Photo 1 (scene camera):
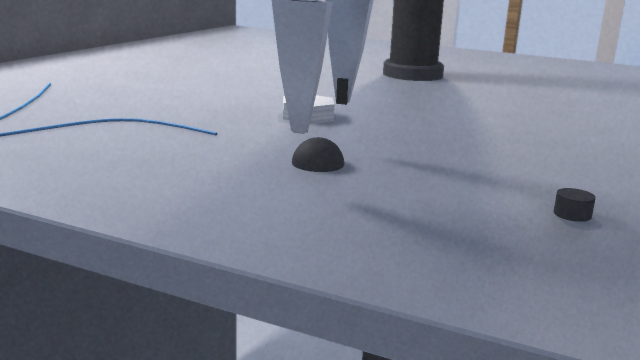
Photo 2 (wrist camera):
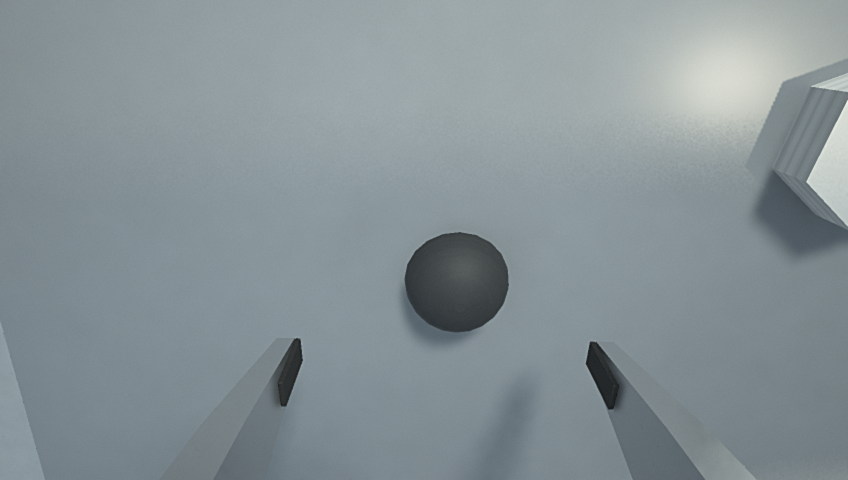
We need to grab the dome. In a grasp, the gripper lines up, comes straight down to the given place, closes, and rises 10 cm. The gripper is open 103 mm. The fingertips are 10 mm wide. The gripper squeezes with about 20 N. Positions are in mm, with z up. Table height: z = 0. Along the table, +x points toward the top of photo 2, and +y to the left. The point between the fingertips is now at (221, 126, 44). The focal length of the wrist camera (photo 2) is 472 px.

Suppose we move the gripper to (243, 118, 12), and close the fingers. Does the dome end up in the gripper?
No

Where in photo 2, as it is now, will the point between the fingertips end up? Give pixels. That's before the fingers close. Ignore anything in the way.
(462, 257)

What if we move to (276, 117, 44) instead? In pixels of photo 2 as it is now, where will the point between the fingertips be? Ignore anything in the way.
(477, 205)
